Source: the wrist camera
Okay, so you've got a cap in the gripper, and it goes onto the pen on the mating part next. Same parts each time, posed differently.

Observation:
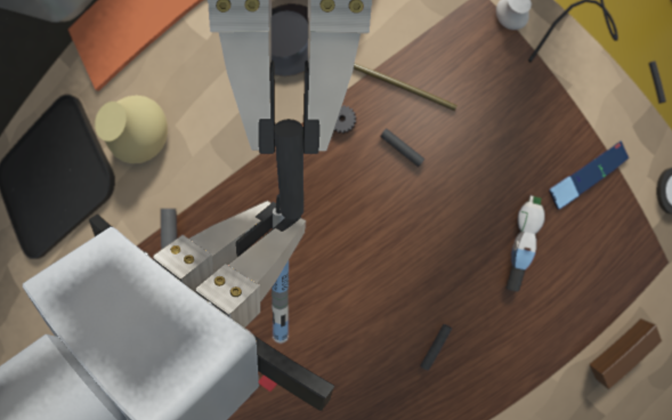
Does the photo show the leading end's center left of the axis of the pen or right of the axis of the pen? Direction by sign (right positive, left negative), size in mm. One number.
6

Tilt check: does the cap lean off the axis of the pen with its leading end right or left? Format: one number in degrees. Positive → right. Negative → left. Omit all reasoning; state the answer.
2.5

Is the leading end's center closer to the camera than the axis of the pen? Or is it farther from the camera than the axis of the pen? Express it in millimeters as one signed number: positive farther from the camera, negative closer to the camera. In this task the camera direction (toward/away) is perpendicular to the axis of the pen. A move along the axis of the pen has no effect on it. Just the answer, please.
-11

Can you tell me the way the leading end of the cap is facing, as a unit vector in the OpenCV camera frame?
[0.04, 0.75, 0.66]

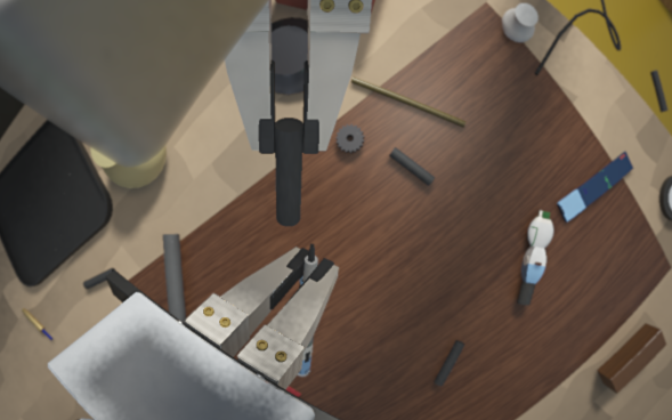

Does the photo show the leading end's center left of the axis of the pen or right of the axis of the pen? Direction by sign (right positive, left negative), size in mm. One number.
-10

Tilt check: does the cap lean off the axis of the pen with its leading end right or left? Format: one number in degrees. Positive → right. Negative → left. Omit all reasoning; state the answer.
0.0

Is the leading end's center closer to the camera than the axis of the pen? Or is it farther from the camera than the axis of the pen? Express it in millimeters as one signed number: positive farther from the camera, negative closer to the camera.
5

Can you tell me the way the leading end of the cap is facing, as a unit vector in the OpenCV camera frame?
[0.00, 0.83, 0.55]

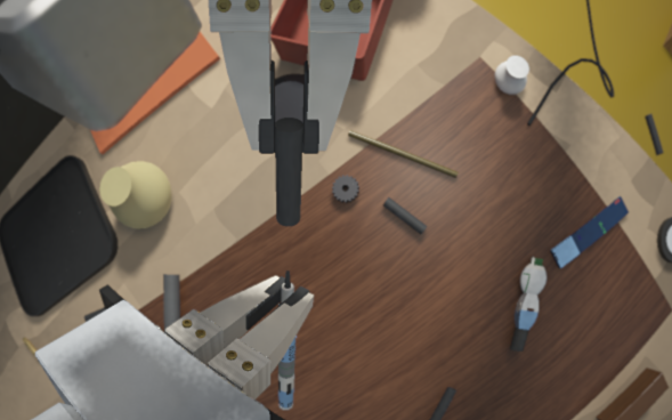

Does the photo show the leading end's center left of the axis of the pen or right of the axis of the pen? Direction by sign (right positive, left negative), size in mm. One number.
0

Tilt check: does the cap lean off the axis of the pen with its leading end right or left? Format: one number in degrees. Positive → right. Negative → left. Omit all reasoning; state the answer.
0.1

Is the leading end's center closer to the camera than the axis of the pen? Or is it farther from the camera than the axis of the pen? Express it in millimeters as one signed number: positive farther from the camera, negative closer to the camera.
0

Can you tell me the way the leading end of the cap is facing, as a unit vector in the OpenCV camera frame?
[0.00, 0.83, 0.55]

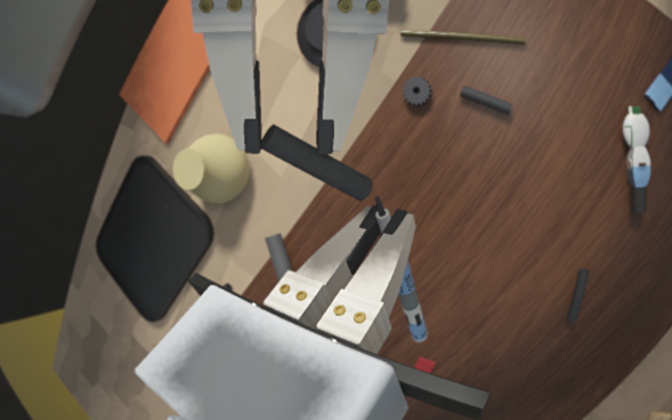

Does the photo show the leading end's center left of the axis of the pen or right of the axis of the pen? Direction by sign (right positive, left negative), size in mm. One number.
-3

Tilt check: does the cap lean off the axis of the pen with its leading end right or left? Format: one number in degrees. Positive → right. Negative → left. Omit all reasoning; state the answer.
34.5

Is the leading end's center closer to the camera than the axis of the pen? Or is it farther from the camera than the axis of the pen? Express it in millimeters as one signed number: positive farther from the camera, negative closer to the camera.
0

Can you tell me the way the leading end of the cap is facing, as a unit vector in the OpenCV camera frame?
[0.83, 0.46, 0.31]

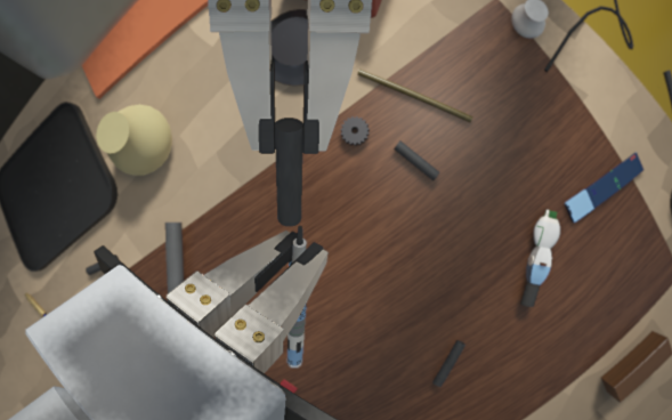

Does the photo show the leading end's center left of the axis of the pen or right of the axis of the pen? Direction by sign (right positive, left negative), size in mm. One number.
-4

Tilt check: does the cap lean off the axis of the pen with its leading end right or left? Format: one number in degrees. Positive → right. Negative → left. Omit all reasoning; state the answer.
0.7

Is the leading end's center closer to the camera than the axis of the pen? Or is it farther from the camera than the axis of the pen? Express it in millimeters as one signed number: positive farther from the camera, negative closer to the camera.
2

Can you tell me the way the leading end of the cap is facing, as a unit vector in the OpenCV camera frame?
[0.01, 0.83, 0.55]

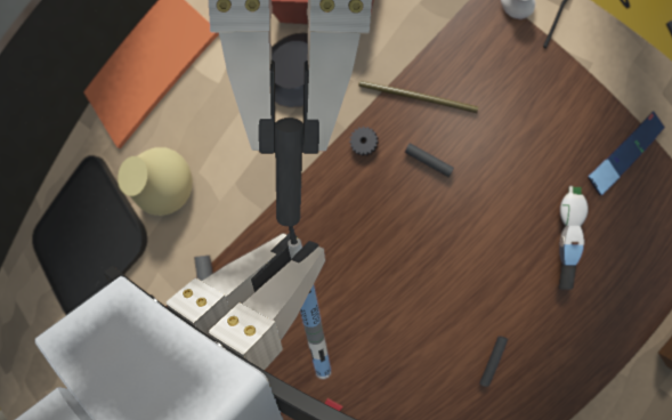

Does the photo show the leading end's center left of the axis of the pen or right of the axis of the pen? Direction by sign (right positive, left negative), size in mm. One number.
0

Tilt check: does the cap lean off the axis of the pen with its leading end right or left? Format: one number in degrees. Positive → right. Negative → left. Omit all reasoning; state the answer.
-9.2

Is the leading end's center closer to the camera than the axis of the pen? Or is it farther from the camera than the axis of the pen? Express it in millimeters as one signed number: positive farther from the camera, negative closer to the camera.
-1

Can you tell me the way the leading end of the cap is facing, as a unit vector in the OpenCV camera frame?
[0.00, 0.83, 0.55]

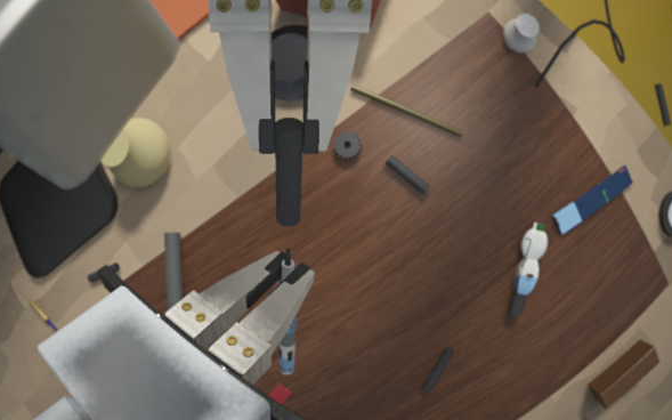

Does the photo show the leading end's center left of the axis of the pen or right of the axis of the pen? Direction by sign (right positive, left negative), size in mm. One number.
0

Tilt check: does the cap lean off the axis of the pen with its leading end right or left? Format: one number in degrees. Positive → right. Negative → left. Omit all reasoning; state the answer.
0.0

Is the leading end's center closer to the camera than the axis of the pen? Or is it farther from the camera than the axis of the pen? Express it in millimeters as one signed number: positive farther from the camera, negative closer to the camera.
0

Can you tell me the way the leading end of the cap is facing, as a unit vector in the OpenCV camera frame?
[0.00, 0.83, 0.55]

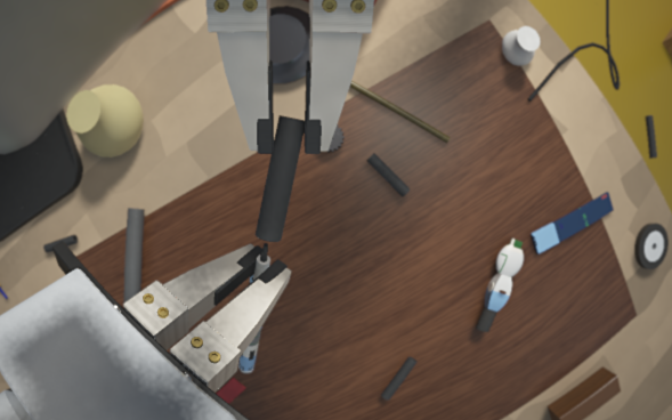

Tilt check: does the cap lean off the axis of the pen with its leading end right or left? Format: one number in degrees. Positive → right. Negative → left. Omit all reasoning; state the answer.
-2.2

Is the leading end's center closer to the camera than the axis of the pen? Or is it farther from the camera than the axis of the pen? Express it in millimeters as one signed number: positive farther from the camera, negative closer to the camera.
-5

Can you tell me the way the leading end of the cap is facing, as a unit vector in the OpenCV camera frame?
[-0.20, 0.98, 0.07]
